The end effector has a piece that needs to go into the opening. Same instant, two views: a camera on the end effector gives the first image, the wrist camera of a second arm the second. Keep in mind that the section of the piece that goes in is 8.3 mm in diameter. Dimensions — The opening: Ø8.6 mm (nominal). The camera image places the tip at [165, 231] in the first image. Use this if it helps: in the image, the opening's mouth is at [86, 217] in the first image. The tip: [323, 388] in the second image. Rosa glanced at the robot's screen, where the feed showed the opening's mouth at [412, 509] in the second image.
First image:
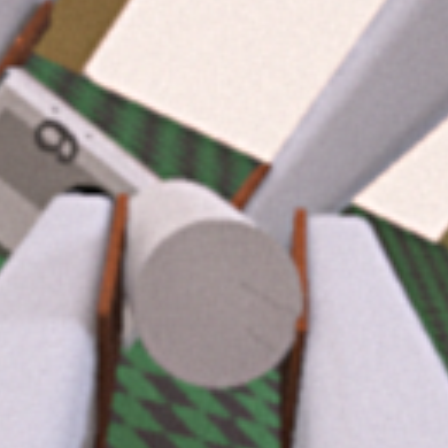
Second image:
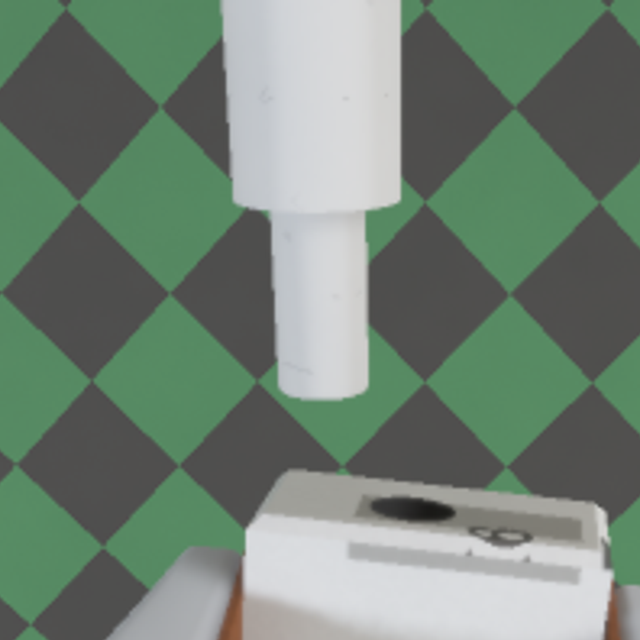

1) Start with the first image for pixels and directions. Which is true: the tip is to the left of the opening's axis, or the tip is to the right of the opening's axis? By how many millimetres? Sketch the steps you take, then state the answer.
Tip at [165, 231], opening at [86, 217]
Gap along the axis ≈ 12.3 mm
Pushed straight in, it lands at [168, 222]
Its miss has a component of 82.3 px right
Scale that way ≈ 7.6 px/mm
Offset = 82.3 / 7.6 = 10.8 mm
=> right, 10.8 mm
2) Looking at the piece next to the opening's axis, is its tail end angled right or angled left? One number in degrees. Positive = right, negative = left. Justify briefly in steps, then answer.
Tip at [165, 231]
50 mm back along its center line: [204, 284]
If it were straight, that would be at [145, 284]
The difference has a component of 58.5 px right
At about 10.79 px/mm, that's 58.5 / 10.79 = 5.4 mm
Its tail end leans asin(5.4 / 50) = 6° that way, so its tip points left
=> 6
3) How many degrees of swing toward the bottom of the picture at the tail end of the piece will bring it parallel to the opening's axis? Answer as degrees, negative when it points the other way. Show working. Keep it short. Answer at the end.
Tip at [165, 231]
50 mm back along its center line: [204, 284]
If it were straight, that would be at [145, 284]
The difference has a component of 0.4 px toward the bottom of the picture
At about 10.76 px/mm, that's 0.4 / 10.76 = 0.0 mm
Its tail end leans asin(0.0 / 50) = 0° that way
=> 0
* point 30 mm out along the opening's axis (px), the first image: [63, 241]
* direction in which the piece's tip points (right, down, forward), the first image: [-0.11, -0.23, 0.97]
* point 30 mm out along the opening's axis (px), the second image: [442, 186]
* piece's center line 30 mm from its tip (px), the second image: [311, 21]
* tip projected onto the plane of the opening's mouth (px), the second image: [315, 517]
